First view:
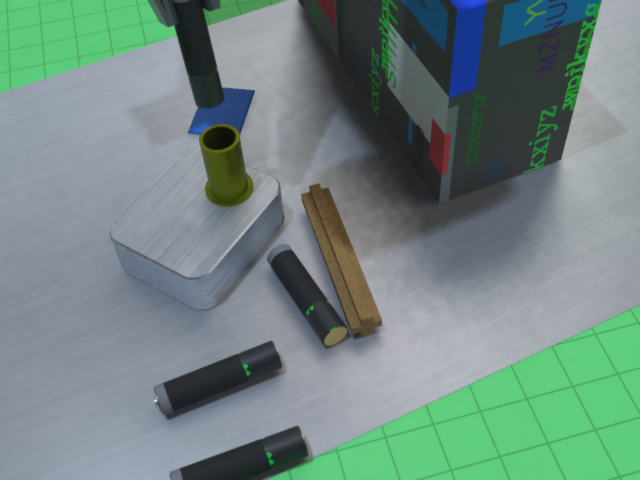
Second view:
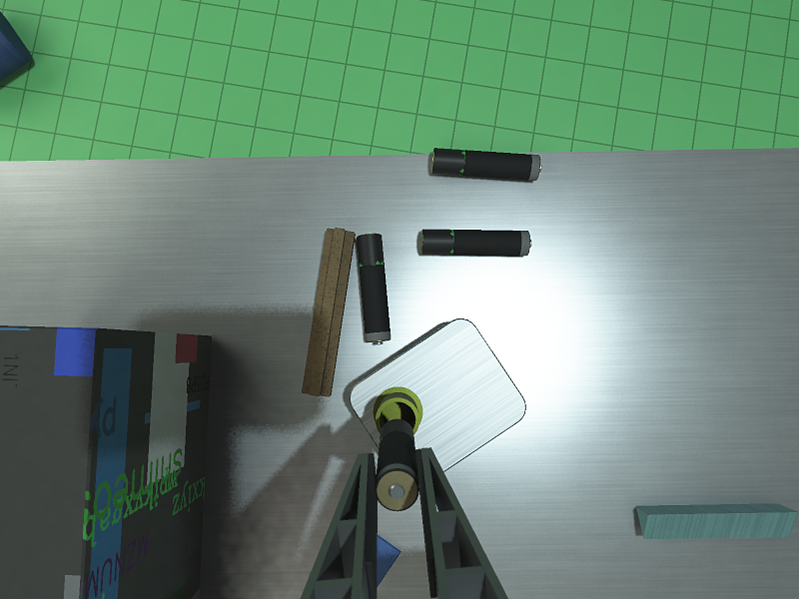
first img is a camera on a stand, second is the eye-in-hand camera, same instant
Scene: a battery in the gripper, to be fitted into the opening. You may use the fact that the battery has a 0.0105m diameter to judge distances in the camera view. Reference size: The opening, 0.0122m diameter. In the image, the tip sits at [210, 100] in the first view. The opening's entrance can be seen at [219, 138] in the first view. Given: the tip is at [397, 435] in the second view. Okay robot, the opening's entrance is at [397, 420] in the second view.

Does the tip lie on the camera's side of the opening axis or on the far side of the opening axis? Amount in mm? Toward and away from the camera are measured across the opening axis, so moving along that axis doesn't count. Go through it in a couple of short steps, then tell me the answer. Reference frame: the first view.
Tip at [210, 100], opening at [219, 138]
Gap along the axis ≈ 15.9 mm
Pushed straight in, it lands at [216, 133]
Its miss has a component of 5.1 px away from the camera
Scale that way ≈ 1.9 px/mm
Offset = 5.1 / 1.9 = 2.7 mm
=> 2.7 mm to the far side

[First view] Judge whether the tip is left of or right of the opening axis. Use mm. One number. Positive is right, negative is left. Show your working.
Tip at [210, 100], opening at [219, 138]
Gap along the axis ≈ 15.9 mm
Pushed straight in, it lands at [216, 133]
Its miss has a component of 1.5 px left
Scale that way ≈ 2.75 px/mm
Offset = 1.5 / 2.75 = 0.5 mm
=> -0.5

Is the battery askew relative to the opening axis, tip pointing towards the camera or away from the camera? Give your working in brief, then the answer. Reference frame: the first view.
If it were straight, the battery would be seen about 49° from end-on
It's seen about 58° from end-on
Its rear end leans 58 - 49 = 9° away from the camera, so its tip points towards the camera
=> towards

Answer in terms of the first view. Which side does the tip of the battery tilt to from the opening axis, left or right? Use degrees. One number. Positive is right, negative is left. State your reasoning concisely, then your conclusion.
Tip at [210, 100]
30 mm back along its center line: [190, 23]
If it were straight, that would be at [195, 30]
The difference has a component of 3.8 px left
At about 3.1 px/mm, that's 3.8 / 3.1 = 1.2 mm
Its rear end leans asin(1.2 / 30) = 2° that way, so its tip points right
=> 2

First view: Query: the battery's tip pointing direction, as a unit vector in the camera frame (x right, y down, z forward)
[0.12, 0.72, 0.69]

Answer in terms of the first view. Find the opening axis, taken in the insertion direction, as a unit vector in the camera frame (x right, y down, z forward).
[0.05, 0.62, 0.78]

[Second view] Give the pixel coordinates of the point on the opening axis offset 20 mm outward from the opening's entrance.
[397, 427]

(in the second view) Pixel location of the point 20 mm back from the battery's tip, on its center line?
[397, 456]

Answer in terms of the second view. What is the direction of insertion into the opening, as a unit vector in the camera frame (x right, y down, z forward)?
[0.01, 0.07, 1.00]

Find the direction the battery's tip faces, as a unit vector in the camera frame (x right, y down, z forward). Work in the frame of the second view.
[0.00, -0.08, 1.00]

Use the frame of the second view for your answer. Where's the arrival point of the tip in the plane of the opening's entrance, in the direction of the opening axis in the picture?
[397, 428]

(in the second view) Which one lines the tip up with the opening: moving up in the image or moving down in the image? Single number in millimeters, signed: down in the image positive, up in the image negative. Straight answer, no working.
-2.8

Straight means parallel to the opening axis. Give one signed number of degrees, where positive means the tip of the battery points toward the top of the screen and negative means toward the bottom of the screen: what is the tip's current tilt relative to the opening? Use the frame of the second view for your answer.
9

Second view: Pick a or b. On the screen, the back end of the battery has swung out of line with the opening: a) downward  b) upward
a
